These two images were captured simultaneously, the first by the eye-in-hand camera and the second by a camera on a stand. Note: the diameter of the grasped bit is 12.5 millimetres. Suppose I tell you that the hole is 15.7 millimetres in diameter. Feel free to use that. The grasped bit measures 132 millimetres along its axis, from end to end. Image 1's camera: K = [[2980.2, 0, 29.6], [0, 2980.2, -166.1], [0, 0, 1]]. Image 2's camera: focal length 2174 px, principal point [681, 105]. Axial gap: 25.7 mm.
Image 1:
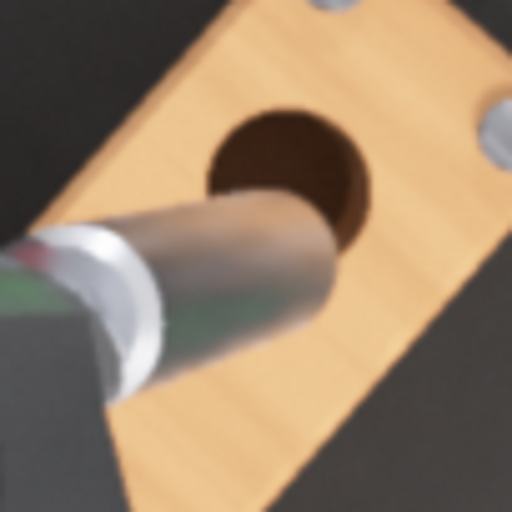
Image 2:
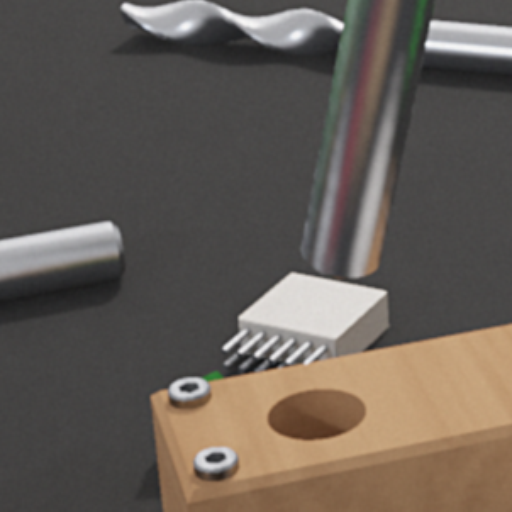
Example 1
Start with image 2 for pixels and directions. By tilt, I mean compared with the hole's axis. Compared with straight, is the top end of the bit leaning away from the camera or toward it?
Toward
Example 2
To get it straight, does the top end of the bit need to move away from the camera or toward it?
Away
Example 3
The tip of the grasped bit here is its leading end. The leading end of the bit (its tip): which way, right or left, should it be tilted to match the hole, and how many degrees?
Right, 12.3°
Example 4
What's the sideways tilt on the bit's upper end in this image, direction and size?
Right, 12.3°
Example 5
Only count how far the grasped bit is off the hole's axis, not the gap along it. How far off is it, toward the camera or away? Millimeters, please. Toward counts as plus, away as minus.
-2.5 mm
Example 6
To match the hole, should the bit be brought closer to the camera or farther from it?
Closer
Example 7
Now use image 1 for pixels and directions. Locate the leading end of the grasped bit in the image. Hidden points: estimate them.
[269, 262]
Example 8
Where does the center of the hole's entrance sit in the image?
[288, 191]
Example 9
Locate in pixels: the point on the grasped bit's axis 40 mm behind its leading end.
[143, 298]
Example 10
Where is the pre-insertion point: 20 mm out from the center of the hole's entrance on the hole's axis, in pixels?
[297, 199]
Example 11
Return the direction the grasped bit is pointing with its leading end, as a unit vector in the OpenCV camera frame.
[0.30, 0.07, 0.95]
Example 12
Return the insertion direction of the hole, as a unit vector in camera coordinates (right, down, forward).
[0.05, 0.09, 1.00]
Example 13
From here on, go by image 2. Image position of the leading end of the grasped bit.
[339, 260]
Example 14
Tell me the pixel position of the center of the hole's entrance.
[316, 414]
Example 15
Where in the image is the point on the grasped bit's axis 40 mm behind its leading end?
[383, 39]
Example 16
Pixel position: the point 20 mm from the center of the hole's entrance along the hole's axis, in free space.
[308, 303]
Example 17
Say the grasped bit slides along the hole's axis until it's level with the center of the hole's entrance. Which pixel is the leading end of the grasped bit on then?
[349, 403]
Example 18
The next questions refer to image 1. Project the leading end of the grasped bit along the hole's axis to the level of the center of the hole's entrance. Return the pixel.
[259, 246]
